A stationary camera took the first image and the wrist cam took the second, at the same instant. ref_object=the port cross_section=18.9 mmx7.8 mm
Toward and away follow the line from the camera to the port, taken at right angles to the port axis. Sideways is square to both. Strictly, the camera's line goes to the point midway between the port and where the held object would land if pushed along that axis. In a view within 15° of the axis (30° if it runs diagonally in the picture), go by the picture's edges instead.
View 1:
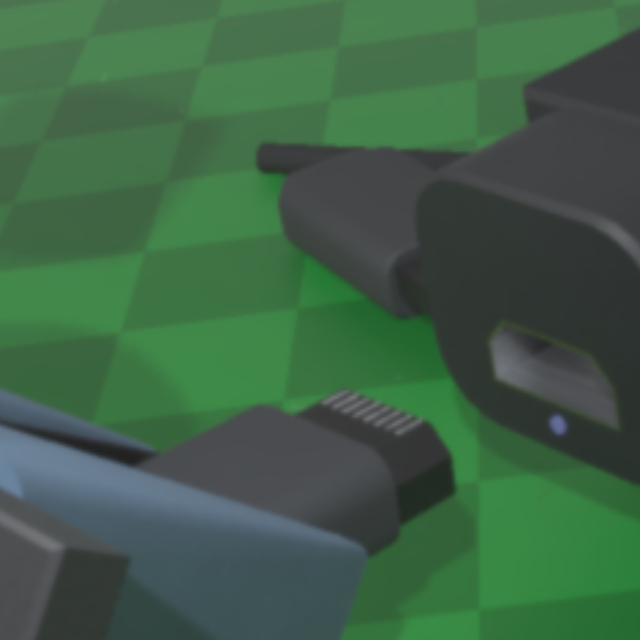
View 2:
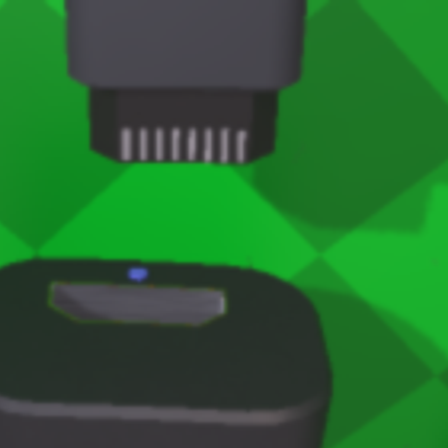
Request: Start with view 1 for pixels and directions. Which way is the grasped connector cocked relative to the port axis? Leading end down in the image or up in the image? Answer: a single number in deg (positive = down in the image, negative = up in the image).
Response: 1
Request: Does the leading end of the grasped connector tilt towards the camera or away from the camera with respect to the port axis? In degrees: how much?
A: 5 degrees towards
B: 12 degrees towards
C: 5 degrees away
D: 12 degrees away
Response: C
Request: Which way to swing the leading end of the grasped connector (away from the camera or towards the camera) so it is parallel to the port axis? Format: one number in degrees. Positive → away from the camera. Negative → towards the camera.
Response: -5
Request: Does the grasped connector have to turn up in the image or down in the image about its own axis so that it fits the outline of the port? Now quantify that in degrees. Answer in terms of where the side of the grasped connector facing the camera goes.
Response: 0 degrees
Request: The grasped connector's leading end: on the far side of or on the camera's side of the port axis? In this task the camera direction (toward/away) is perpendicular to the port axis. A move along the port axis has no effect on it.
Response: Far side
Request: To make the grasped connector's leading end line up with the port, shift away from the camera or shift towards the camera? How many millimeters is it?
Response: Towards, 2 mm
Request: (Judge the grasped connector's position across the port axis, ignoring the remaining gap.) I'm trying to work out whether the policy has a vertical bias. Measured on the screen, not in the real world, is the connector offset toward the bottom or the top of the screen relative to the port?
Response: Top
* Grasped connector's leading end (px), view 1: (392, 434)
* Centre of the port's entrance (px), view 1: (551, 371)
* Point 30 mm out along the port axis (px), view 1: (335, 501)
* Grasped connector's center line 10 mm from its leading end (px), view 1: (319, 475)
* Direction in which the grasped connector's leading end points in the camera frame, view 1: [0.70, -0.34, 0.62]
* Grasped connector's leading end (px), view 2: (182, 148)
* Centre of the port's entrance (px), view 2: (138, 303)
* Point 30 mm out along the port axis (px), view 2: (154, 47)
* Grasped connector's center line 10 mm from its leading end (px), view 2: (184, 59)
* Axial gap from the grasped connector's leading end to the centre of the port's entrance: 19 mm
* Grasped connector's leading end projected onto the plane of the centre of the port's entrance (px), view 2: (169, 309)
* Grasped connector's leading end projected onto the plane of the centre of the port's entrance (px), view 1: (528, 354)
